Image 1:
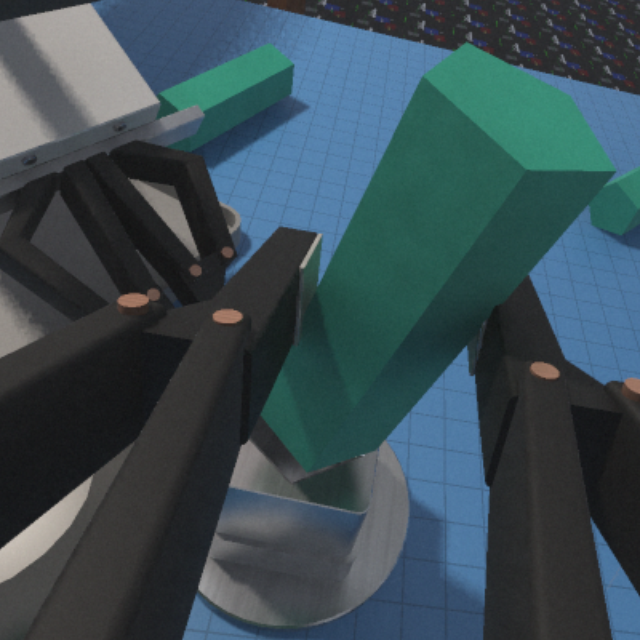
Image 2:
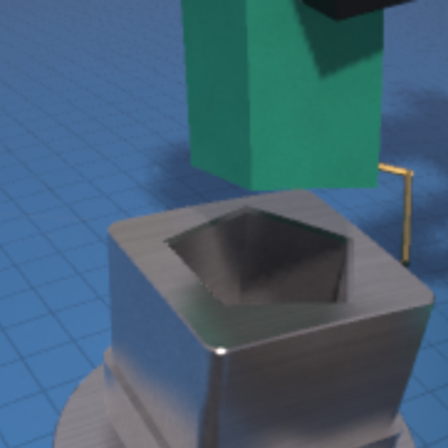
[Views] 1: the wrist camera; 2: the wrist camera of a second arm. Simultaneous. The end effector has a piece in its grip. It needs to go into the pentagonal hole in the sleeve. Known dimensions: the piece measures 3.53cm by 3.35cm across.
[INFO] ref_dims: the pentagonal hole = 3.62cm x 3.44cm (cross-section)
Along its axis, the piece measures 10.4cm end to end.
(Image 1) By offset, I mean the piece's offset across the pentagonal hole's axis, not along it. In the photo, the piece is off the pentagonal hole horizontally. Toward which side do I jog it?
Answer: The left side
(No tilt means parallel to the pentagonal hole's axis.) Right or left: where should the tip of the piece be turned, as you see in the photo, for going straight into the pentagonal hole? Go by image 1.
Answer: right
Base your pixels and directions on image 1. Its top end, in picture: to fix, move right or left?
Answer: left
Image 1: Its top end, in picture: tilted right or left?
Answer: right
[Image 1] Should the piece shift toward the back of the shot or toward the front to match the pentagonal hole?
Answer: Toward the back
